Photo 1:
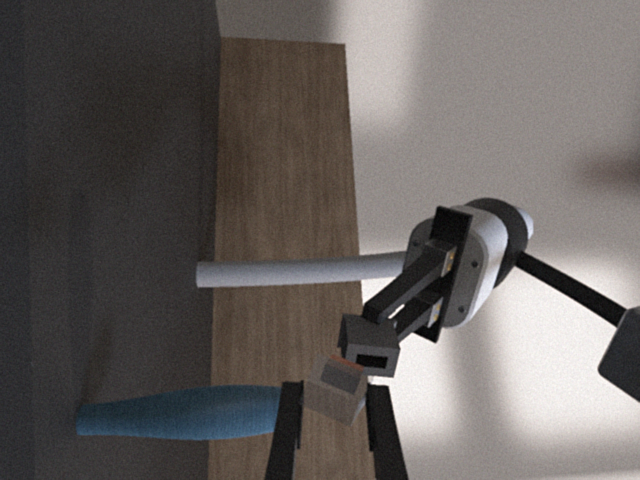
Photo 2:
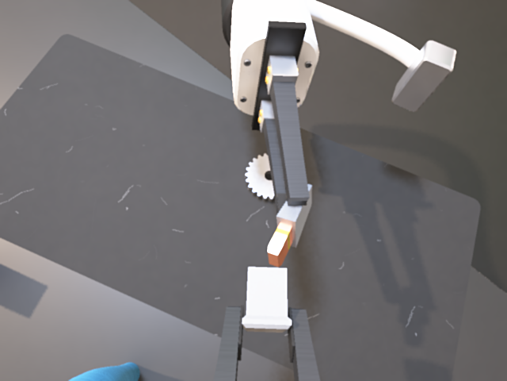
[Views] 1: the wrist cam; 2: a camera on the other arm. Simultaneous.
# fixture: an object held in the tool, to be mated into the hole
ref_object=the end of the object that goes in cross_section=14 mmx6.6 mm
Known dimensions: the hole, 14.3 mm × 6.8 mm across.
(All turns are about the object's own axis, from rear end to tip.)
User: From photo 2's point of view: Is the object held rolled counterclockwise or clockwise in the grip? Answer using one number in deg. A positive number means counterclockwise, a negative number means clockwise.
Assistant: 18
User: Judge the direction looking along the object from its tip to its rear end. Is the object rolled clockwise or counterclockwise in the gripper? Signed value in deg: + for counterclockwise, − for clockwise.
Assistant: 18
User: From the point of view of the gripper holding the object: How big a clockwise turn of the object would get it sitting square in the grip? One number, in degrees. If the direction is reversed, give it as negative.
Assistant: -18
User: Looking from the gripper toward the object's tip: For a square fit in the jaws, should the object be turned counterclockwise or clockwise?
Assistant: Counterclockwise
